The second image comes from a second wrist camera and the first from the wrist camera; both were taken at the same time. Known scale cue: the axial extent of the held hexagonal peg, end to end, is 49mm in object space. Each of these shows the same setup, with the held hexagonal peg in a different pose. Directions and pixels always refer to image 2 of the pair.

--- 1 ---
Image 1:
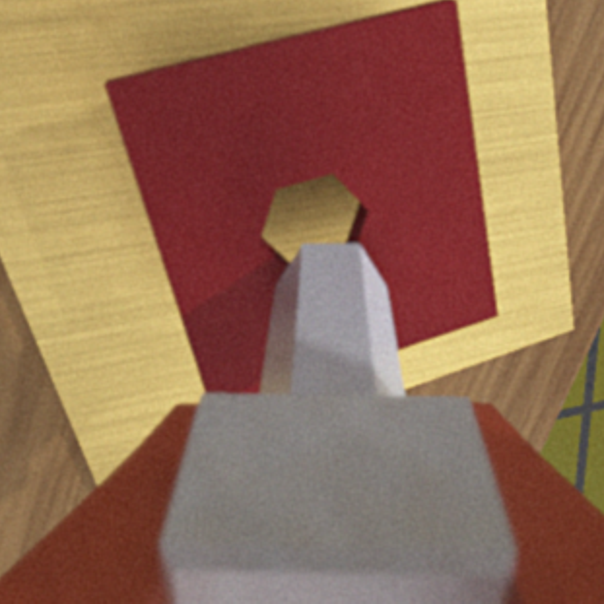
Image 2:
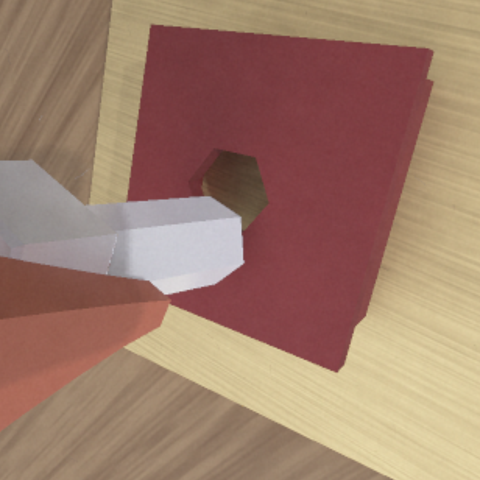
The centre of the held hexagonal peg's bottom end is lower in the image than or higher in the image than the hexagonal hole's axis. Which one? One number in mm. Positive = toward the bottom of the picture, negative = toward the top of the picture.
+8
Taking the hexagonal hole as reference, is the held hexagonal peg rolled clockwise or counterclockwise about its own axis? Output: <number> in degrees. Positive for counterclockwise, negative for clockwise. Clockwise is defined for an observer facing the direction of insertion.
-12
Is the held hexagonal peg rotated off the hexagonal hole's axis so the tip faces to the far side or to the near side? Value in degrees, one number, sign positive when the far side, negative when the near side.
-13
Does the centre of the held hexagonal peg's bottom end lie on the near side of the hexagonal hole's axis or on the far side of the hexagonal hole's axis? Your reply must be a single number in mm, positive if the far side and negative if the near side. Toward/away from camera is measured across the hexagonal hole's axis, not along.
+4
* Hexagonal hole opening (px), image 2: [226, 192]
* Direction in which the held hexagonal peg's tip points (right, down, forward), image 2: [0.78, -0.11, 0.61]

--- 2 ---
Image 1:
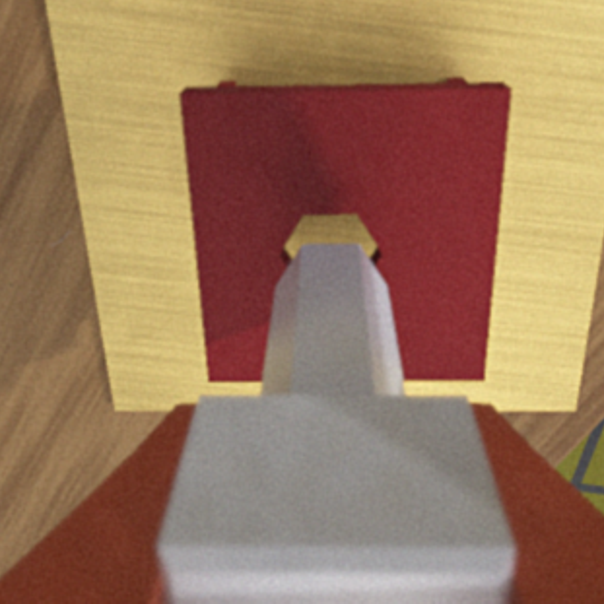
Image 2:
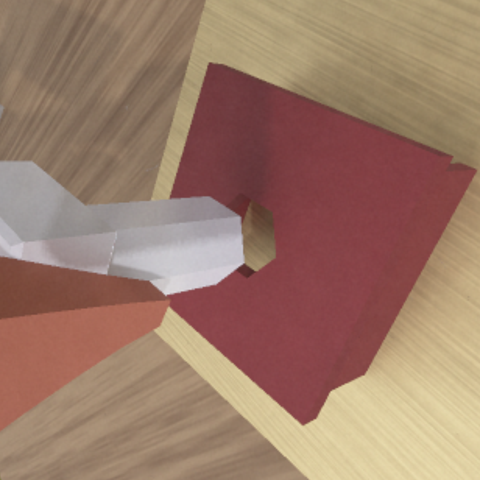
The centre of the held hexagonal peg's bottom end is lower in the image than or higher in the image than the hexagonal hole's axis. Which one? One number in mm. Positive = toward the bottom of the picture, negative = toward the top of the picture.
0
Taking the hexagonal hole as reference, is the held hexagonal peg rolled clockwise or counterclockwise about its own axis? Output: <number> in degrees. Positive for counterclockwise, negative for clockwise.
0
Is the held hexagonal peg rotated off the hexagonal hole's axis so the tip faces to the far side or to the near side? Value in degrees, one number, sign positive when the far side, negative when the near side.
0
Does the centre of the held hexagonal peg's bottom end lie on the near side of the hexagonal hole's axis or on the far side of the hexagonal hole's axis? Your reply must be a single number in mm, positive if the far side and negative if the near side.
0
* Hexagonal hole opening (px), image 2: [243, 235]
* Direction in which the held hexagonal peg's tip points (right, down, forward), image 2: [0.78, -0.11, 0.61]
